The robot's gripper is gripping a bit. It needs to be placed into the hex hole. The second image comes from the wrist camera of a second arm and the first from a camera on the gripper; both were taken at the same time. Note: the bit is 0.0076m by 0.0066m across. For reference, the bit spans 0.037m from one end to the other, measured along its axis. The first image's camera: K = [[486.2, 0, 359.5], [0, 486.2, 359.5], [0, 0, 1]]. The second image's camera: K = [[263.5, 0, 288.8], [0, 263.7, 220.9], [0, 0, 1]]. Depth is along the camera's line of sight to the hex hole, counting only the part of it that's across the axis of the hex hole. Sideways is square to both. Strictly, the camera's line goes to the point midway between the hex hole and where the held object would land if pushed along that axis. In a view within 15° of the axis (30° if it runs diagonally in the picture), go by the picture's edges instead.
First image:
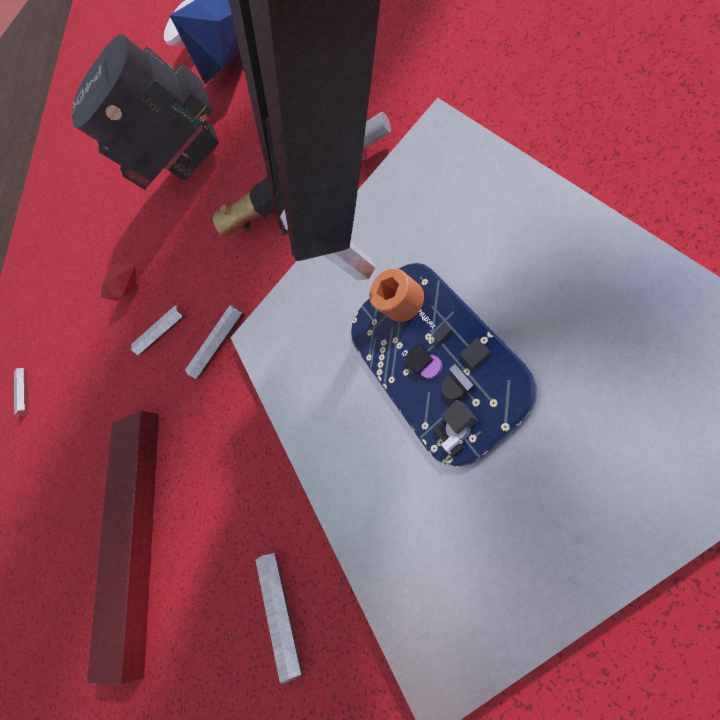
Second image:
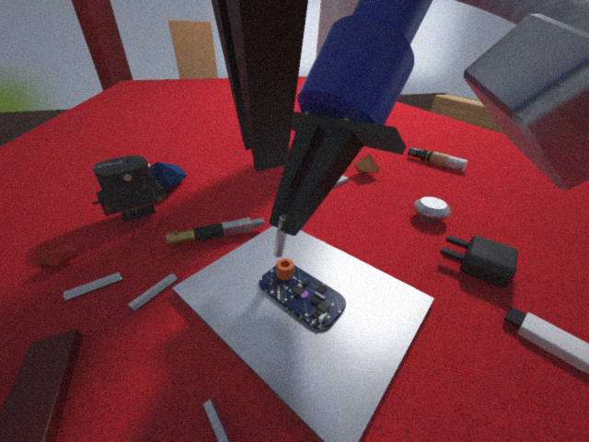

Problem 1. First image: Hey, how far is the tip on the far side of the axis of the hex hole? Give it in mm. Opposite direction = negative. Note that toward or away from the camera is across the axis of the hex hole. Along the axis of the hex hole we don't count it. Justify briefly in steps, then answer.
The first image: tip at (364, 269), hex hole at (387, 288)
The second image: tip at (278, 254), hex hole at (285, 264)
Let g be the gap along the axis, d the offset away from the first image's camera, and s the offset downward in the first image
s ≈ -0.6 mm
In the first image it looks 8.8 mm out along the axis: 0.65 g + 0.76 d = 8.8
In the second image it looks -5.2 mm across the axis (right is positive): -0.85 d - 0.53 s = -5.2
Solving: g = 5.9 mm, d = 6.5 mm
Answer: 6.5
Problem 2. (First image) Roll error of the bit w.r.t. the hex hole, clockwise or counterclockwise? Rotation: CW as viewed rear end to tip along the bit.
Clockwise
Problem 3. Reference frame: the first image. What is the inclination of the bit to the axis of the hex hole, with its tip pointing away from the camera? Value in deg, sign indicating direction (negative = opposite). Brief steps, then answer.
Tip at (364, 269)
10 mm back along its center line: (348, 257)
If it were straight, that would be at (344, 255)
The difference has a component of 3.9 px toward the camera
At about 2.45 px/mm, that's 3.9 / 2.45 = 1.6 mm
Its rear end leans asin(1.6 / 10) = 9° that way, so its tip points away from the camera
Answer: 9
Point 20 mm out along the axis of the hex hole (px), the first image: (348, 260)
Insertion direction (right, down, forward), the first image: [0.57, 0.27, 0.77]
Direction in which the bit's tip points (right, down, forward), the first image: [0.47, 0.20, 0.86]
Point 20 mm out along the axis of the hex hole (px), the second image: (285, 243)
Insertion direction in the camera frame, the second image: [-0.01, 0.83, 0.56]
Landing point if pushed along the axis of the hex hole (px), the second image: (278, 260)
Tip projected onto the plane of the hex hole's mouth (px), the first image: (375, 277)
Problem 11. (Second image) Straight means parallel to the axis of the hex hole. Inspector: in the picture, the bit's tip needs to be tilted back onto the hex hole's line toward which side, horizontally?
Right
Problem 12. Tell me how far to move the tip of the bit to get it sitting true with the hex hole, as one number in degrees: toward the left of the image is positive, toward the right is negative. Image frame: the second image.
-8°
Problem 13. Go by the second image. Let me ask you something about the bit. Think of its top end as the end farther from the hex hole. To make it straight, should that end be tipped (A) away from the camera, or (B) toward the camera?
A
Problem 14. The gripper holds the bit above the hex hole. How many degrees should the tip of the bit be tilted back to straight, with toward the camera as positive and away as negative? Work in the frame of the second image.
+4°
